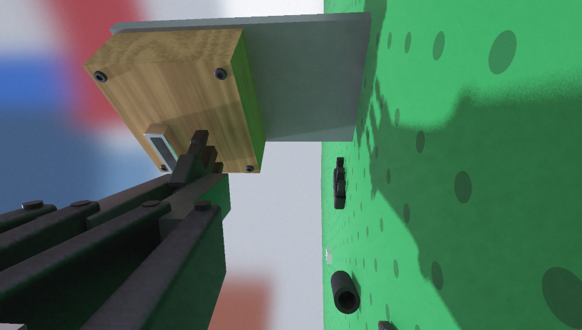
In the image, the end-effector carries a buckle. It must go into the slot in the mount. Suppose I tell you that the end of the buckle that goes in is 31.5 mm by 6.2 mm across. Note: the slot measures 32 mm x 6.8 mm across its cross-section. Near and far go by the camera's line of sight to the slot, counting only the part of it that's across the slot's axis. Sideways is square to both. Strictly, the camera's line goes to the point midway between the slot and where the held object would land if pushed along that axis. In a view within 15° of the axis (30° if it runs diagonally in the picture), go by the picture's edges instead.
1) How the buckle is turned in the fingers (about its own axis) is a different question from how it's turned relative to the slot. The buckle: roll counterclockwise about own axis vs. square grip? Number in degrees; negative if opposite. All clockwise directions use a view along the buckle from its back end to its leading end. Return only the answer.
1

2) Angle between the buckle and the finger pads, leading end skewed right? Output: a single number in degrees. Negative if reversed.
0

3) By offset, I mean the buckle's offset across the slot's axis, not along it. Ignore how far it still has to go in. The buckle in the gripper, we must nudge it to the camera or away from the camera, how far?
Away from the camera, 21.3 mm.

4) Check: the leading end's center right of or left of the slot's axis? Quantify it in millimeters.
18.9 mm right

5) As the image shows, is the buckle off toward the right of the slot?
Yes

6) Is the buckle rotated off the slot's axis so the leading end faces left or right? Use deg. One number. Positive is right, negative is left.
-1
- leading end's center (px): [210, 149]
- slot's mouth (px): [168, 157]
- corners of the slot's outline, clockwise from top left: [149, 137], [161, 137], [184, 174], [174, 174]
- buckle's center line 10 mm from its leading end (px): [206, 163]
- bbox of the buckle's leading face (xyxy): [195, 129, 223, 165]
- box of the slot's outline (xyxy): [149, 137, 184, 174]
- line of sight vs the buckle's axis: 51 degrees
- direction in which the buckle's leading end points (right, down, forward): [0.04, -0.78, 0.63]

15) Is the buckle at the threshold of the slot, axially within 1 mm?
yes
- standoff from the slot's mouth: 0.2 mm
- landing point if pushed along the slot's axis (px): [210, 148]
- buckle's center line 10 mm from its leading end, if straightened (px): [205, 163]
